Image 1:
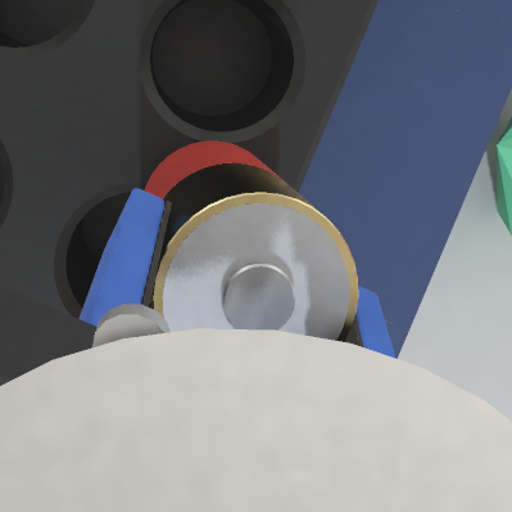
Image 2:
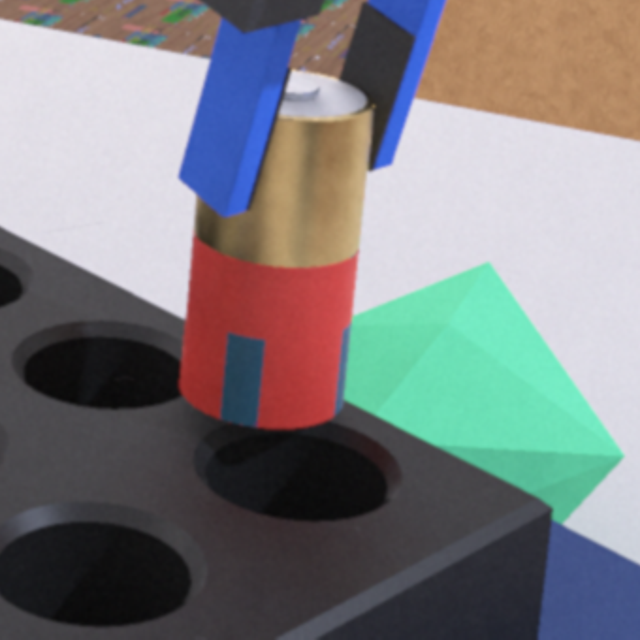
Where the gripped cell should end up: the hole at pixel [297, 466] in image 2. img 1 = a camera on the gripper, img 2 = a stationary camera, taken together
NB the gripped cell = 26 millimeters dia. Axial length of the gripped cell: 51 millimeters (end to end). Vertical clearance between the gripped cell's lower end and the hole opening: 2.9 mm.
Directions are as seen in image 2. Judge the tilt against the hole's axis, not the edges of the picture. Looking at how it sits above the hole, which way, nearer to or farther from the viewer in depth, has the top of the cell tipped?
Away from the viewer
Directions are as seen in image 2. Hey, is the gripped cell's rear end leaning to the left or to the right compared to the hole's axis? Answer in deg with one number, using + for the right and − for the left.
0.9
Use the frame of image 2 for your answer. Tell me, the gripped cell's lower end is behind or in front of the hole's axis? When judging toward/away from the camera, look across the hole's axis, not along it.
Behind
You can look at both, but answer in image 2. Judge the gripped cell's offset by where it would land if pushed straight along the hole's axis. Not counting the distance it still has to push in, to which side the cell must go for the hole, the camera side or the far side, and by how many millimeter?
To the camera side, 16.4 mm.
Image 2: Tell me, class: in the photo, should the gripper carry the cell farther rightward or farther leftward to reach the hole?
It should carry it farther rightward.
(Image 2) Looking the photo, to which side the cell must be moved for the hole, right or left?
Right
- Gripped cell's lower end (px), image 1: [210, 209]
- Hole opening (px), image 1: [138, 265]
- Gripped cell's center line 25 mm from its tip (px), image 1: [229, 244]
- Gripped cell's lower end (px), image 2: [261, 394]
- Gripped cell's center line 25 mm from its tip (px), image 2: [275, 245]
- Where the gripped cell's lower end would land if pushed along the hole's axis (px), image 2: [260, 410]
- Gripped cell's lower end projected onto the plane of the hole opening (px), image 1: [209, 206]
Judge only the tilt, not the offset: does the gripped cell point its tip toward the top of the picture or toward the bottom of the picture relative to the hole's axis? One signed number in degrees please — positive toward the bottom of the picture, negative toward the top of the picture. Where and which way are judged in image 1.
0.0
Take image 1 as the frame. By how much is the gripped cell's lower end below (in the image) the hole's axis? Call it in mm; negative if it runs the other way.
-11.1
